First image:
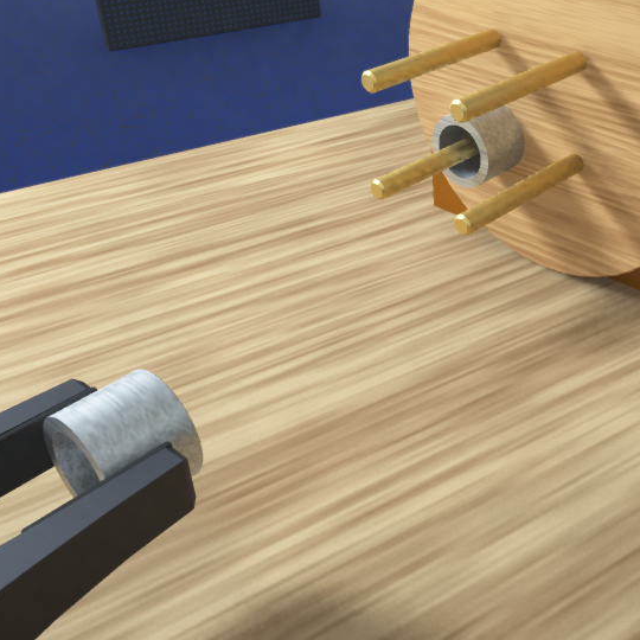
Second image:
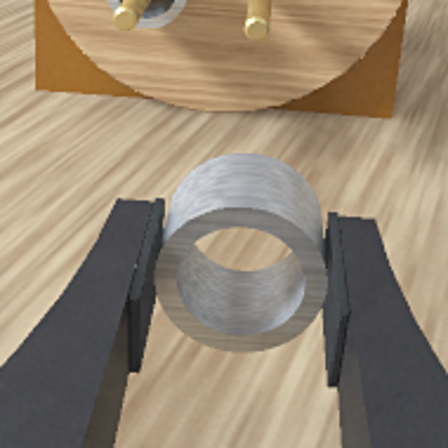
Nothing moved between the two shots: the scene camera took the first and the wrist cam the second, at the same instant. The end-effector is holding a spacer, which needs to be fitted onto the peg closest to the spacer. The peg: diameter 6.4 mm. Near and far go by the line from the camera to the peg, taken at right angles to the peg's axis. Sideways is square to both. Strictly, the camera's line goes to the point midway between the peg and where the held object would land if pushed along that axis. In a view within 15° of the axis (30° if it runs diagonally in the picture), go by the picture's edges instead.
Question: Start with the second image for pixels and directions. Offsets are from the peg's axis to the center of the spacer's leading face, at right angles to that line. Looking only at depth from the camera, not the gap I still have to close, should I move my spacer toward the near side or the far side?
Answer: Toward the near side.
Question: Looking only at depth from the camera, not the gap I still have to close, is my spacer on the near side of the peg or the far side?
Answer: It's on the far side.
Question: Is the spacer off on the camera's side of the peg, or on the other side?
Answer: the other side
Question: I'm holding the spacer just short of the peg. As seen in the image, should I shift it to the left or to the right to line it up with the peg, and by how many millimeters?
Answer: To the left, 2.1 mm
